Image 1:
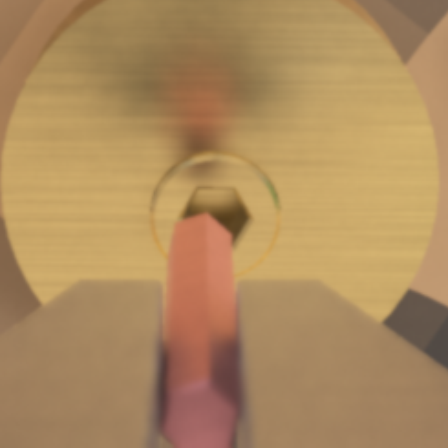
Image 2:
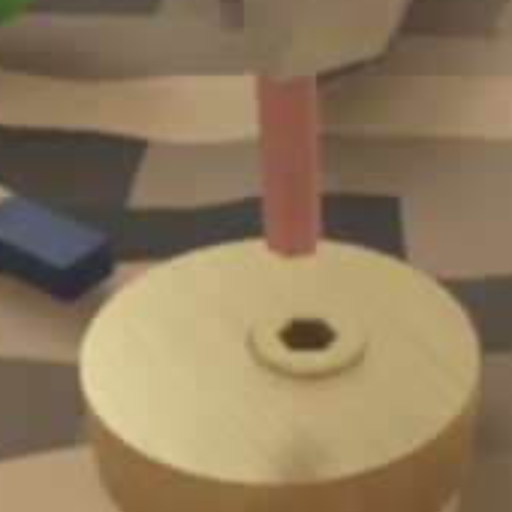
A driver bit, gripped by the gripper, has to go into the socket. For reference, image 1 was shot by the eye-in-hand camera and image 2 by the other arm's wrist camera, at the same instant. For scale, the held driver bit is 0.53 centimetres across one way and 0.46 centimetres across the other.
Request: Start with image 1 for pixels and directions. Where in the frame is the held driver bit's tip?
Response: (199, 242)
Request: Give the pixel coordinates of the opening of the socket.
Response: (215, 219)
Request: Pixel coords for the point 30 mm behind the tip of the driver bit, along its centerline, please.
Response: (199, 416)
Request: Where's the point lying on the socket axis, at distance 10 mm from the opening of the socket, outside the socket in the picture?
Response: (216, 261)
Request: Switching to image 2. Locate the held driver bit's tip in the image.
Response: (293, 246)
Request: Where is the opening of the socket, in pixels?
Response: (307, 332)
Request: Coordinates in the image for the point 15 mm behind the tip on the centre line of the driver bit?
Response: (286, 94)
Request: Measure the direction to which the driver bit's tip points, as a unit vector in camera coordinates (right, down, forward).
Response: [-0.01, 0.71, 0.71]
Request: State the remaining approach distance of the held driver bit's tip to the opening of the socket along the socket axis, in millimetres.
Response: 11.4 mm
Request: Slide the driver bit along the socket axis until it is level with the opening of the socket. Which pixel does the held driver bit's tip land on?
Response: (296, 347)
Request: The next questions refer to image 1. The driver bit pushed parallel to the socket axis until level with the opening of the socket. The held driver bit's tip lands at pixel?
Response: (199, 196)
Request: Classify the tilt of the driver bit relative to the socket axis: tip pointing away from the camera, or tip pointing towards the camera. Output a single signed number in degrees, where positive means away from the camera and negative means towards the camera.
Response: 1
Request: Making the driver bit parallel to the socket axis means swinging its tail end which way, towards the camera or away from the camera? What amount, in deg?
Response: Away, 1°
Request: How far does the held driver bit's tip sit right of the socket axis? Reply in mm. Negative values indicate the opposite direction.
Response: -1.4
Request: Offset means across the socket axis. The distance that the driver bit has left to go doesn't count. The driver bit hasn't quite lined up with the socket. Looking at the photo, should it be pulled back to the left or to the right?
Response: It should be pulled back to the right.
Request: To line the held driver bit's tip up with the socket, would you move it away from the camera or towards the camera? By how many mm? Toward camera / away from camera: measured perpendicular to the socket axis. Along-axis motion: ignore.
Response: Away, 2.1 mm
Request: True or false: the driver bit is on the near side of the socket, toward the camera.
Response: True
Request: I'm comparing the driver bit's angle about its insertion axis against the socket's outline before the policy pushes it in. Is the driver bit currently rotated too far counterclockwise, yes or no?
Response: Yes.
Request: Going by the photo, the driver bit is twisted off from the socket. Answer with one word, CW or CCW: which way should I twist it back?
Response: CW
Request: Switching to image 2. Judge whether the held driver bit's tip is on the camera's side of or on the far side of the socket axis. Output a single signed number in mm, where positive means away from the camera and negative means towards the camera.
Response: -2.3
